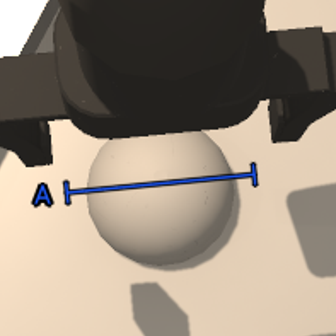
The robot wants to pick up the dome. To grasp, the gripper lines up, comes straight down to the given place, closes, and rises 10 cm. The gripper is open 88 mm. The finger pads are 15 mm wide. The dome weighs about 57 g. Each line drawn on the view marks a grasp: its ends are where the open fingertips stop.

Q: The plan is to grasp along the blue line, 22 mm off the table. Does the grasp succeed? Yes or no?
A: No
